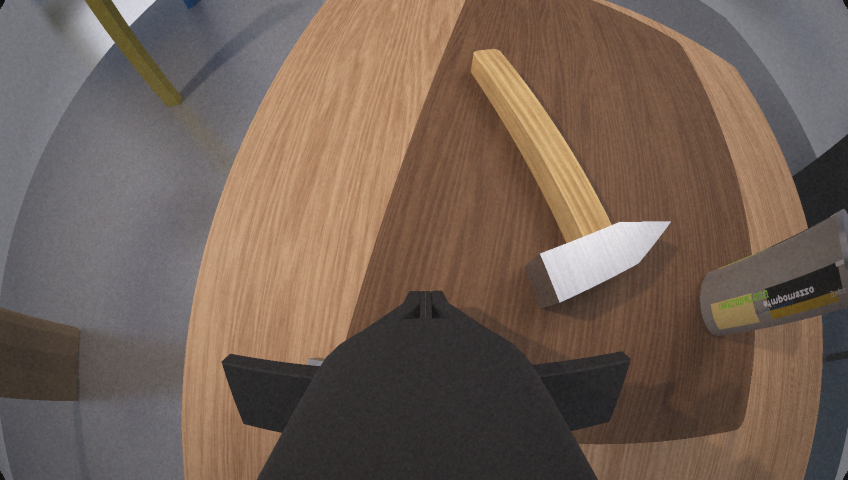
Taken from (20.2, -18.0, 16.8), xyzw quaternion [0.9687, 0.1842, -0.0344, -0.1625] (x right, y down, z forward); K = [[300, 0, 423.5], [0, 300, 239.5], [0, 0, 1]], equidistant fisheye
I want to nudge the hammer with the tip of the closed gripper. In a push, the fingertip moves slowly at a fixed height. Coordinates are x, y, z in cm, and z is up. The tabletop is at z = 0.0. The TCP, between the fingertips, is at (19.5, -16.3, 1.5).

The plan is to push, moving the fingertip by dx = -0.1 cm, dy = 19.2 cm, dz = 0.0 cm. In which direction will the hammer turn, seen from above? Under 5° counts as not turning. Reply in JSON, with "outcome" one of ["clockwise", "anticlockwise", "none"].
{"outcome": "clockwise"}

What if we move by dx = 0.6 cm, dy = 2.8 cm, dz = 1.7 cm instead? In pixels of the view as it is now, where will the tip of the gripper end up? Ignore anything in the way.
(458, 247)

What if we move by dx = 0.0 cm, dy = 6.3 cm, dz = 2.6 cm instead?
(472, 176)

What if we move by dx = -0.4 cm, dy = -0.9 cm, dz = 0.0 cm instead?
(411, 316)

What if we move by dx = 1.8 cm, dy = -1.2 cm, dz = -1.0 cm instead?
(448, 338)
